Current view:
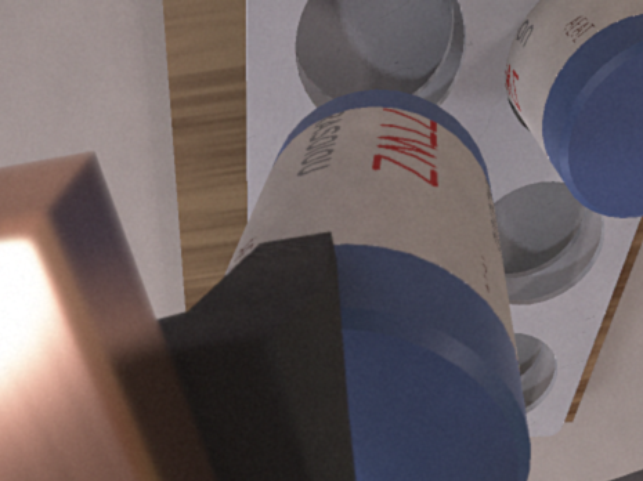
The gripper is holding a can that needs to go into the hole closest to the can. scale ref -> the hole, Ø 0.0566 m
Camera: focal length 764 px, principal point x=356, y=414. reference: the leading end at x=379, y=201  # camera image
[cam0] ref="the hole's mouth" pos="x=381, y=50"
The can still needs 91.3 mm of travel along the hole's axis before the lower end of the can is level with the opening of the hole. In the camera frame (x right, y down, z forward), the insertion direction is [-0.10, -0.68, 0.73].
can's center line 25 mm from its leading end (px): x=373, y=247
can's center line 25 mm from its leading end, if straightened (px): x=393, y=255
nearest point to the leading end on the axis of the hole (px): x=429, y=176
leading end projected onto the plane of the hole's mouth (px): x=345, y=70

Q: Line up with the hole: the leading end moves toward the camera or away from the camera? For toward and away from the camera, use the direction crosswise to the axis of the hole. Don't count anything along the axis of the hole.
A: toward

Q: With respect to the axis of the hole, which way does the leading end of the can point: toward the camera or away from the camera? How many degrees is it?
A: 8° away

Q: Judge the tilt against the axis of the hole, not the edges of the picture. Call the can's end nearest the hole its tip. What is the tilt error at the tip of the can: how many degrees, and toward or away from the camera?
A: 8° away from the camera

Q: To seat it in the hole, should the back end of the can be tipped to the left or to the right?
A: right
